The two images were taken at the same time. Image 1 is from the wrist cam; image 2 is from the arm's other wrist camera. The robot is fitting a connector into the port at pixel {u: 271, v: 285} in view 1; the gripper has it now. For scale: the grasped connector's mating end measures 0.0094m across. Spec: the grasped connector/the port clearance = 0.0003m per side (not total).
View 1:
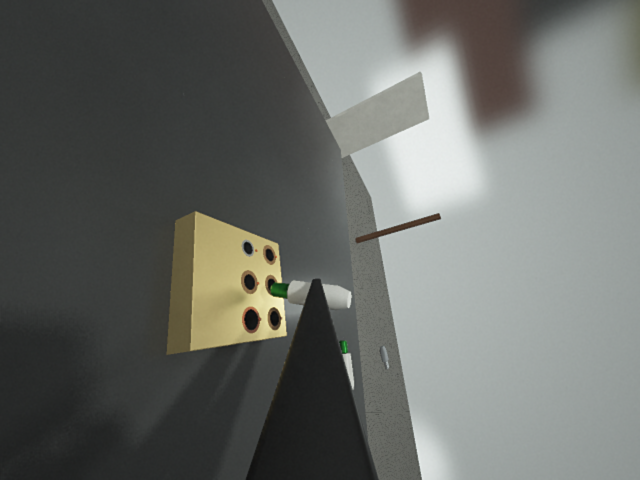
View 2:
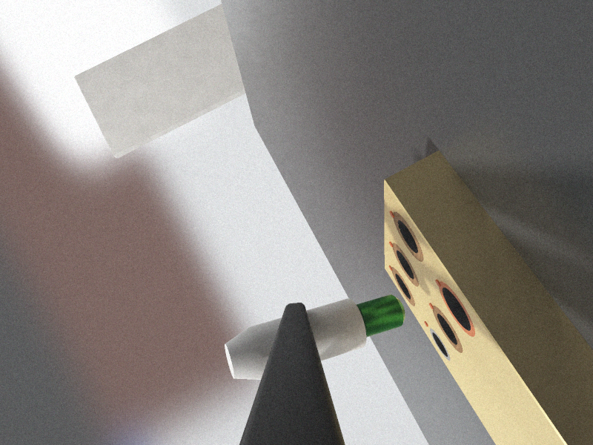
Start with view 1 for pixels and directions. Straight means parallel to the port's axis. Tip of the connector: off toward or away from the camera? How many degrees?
Toward, 3°
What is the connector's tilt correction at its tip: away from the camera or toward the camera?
The tip needs 3° away from the camera.
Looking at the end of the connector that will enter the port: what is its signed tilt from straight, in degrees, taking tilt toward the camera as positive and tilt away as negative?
3°
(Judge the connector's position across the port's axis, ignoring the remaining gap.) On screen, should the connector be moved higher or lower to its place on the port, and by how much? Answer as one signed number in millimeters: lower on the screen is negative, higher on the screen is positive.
+2.7 mm
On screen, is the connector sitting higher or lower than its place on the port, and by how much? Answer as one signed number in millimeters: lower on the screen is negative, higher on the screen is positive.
-2.7 mm
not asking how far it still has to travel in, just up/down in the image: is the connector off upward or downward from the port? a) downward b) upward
a
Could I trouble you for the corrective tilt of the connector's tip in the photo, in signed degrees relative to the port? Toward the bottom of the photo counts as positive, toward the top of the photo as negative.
+19°
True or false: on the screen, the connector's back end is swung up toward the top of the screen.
False
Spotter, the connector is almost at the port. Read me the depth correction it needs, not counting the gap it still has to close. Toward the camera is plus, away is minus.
-13.2 mm
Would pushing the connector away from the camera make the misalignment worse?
No
